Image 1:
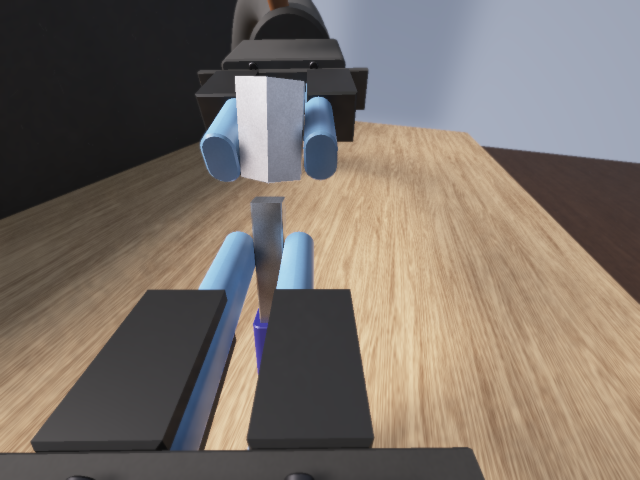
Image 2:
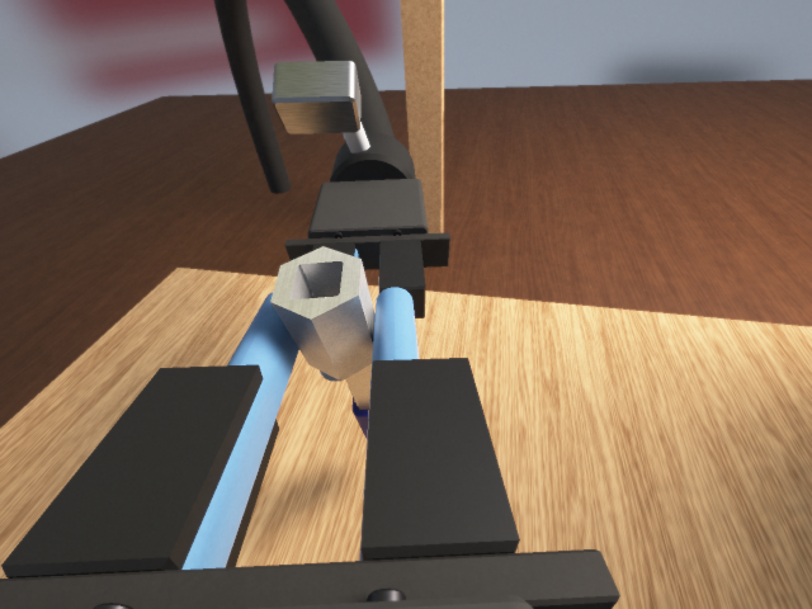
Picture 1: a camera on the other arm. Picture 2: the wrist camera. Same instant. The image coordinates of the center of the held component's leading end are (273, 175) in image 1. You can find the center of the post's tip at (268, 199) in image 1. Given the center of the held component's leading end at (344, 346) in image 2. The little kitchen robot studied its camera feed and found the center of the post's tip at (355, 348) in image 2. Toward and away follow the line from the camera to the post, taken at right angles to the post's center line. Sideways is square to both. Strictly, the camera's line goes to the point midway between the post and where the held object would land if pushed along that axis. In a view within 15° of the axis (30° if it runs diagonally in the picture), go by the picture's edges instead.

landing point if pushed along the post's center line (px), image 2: (349, 357)
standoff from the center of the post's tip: 9 mm
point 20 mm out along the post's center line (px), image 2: (346, 321)
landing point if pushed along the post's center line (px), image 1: (274, 197)
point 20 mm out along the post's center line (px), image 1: (265, 148)

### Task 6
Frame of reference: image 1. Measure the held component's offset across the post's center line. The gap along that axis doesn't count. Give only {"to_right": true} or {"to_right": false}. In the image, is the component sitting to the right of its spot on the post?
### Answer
{"to_right": true}

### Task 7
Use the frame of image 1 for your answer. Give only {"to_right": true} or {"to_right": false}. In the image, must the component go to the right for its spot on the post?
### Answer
{"to_right": false}

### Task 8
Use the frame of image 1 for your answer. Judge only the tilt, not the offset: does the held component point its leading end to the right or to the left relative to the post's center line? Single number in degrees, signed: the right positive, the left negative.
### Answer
-2

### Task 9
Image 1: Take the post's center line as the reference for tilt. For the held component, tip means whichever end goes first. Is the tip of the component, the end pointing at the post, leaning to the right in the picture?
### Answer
No
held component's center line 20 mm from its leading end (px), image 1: (272, 123)

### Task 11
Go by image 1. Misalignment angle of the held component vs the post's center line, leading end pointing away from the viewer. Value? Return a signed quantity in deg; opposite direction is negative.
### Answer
6

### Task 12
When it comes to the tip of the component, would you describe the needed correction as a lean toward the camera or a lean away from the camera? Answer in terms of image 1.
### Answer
Toward

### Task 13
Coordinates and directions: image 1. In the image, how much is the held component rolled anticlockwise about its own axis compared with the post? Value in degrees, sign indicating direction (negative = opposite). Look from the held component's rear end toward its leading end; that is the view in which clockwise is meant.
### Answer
0
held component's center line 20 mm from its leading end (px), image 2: (330, 311)

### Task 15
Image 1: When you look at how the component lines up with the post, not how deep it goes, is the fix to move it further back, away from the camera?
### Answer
No
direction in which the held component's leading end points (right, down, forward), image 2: [0.08, 0.62, 0.78]

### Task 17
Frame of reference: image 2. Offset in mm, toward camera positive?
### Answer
3 mm

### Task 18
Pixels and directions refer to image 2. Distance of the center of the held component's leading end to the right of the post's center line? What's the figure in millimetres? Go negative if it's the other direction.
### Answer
-3

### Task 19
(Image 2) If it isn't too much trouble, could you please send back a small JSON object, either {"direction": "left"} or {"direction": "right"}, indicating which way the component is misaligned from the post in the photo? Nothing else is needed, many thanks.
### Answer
{"direction": "left"}
